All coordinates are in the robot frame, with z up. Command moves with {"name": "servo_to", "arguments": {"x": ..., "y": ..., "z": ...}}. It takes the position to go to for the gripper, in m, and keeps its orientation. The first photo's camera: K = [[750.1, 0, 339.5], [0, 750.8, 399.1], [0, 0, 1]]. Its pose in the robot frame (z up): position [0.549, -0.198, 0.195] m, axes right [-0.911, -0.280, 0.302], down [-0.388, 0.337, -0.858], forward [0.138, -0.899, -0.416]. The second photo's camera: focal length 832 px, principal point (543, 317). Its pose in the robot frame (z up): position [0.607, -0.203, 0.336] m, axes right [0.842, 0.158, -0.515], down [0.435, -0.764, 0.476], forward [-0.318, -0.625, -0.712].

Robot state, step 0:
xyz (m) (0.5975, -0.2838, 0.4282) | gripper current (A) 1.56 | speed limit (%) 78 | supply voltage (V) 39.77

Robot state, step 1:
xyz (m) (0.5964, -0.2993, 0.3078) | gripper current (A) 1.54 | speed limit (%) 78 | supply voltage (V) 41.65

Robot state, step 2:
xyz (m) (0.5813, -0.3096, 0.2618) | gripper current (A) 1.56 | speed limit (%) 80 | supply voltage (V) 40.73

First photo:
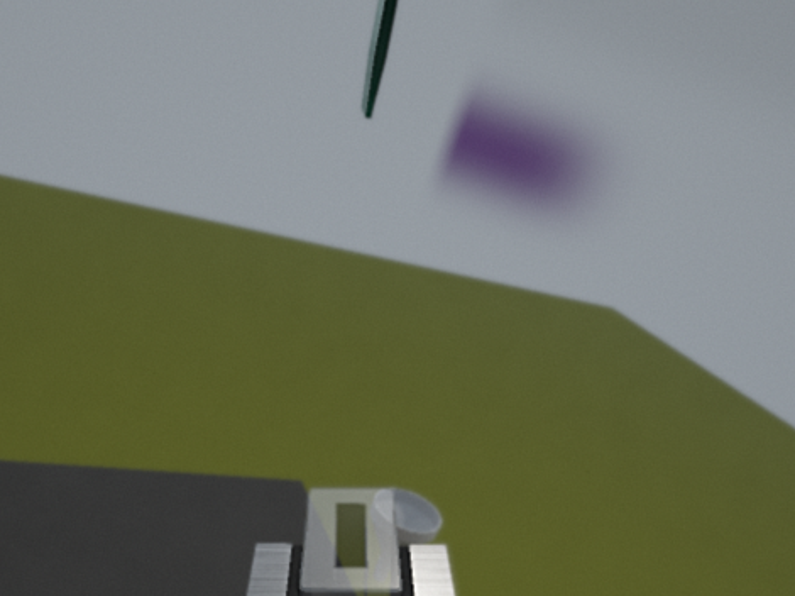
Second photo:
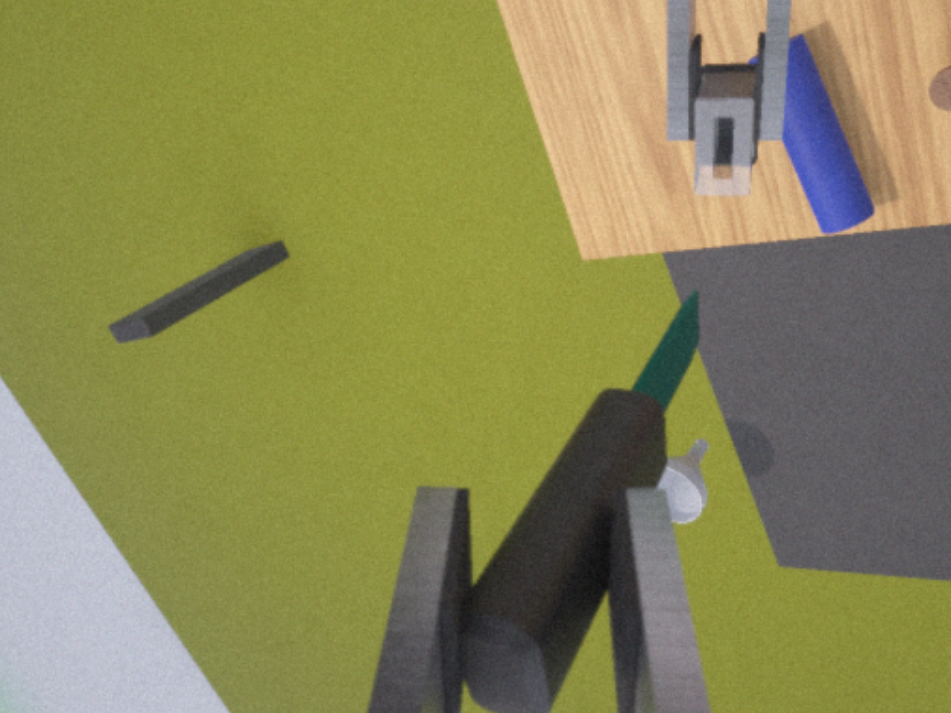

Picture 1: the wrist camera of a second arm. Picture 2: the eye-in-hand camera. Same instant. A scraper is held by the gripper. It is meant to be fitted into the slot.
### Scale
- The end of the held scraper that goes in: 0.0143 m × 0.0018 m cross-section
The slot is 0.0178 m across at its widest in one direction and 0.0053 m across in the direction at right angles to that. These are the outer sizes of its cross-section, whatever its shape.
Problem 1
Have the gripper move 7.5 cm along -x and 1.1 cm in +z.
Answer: {"name": "servo_to", "arguments": {"x": 0.5063, "y": -0.3096, "z": 0.2728}}
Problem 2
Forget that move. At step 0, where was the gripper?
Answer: (0.5975, -0.2838, 0.4282)
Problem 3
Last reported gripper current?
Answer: 1.56 A
